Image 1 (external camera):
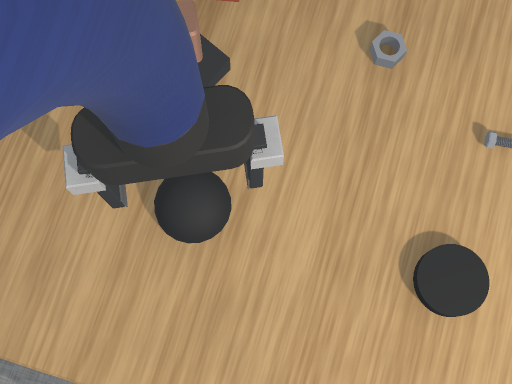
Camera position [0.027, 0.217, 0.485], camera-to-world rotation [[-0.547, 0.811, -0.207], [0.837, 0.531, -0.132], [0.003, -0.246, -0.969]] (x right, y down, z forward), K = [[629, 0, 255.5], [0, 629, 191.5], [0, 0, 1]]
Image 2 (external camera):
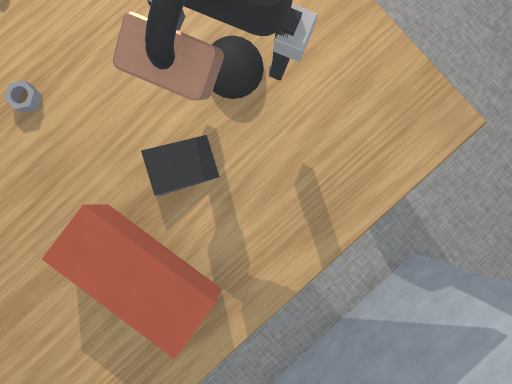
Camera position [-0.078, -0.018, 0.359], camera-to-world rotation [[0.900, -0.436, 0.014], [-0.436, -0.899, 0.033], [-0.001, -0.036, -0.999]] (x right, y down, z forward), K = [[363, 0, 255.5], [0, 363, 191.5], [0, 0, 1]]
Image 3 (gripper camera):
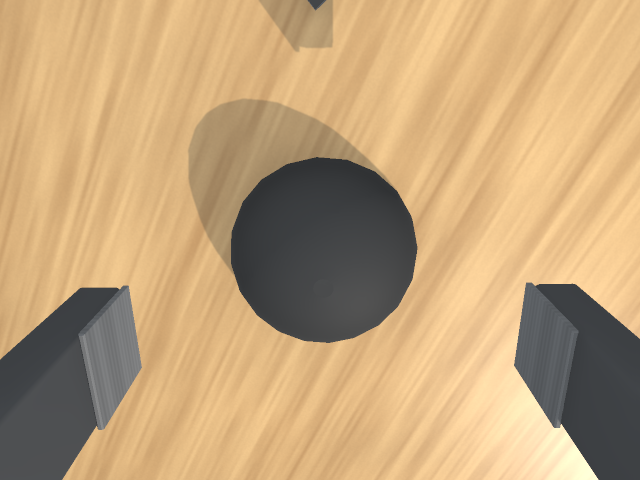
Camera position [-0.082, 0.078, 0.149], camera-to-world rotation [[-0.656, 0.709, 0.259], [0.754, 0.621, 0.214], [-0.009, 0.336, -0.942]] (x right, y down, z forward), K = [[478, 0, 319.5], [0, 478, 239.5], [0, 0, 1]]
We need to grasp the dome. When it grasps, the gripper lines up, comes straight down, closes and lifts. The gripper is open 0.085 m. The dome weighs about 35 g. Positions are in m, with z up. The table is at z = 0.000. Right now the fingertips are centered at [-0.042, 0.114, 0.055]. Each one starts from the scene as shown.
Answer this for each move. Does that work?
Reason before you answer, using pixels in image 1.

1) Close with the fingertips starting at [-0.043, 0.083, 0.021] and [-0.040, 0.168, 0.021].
Open fingertips: [158, 174] and [248, 237]
Their height above the table: 0.021 m
Way in: clear.
The fingers overlap it by 0.010 m from their tips.
They meet a corner or a slope.
That's too steep for friction to hold.
Answer: No

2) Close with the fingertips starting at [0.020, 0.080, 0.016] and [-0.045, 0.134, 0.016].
Open fingertips: [107, 241] and [215, 209]
Their height above the table: 0.016 m
Way in: a finger hits the dome at [211, 193].
Answer: No
